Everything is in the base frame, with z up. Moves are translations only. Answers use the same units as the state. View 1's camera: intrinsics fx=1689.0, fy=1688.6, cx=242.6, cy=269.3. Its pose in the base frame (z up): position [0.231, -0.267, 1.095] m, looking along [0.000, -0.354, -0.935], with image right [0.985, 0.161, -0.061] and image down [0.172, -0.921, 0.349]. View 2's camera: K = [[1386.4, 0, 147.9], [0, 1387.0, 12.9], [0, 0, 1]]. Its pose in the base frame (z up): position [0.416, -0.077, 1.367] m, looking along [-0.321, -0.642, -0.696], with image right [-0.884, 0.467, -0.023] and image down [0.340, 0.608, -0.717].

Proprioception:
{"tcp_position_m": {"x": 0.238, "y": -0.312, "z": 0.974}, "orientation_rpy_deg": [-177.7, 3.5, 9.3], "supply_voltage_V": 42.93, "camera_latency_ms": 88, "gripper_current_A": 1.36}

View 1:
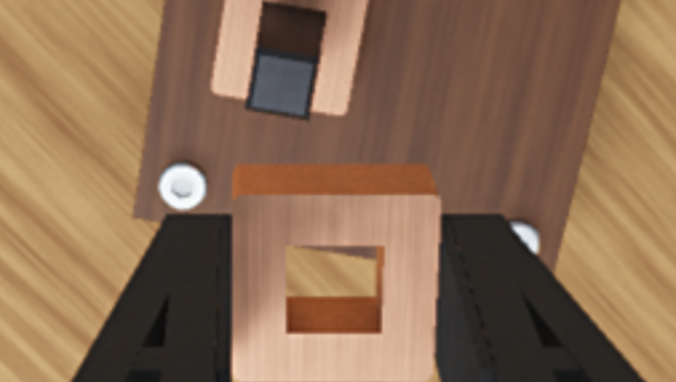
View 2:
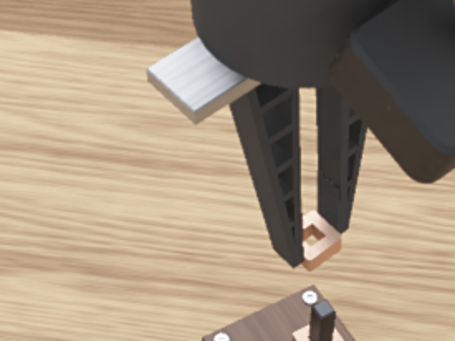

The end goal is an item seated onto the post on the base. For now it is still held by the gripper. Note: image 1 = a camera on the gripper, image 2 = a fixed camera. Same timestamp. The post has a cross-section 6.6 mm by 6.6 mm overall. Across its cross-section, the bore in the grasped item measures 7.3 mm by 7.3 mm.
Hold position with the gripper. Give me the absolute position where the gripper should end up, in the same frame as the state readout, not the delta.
{"x": 0.238, "y": -0.312, "z": 0.974}
